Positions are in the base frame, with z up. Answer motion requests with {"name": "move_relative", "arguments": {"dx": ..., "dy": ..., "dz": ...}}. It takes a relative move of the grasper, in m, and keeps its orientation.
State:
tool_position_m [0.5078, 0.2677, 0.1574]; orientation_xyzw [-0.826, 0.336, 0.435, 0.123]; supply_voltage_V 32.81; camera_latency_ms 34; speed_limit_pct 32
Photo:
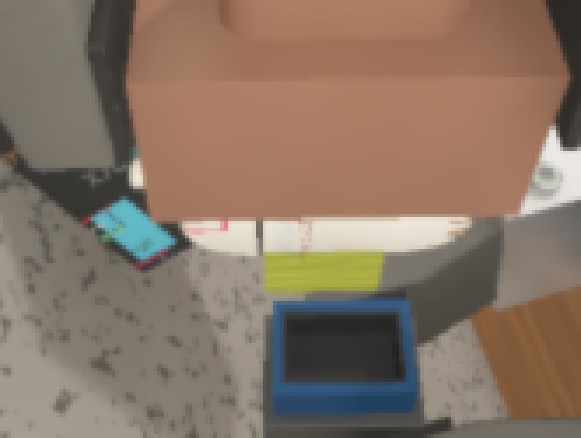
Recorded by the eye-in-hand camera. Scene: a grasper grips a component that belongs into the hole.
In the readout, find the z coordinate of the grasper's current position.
0.1574
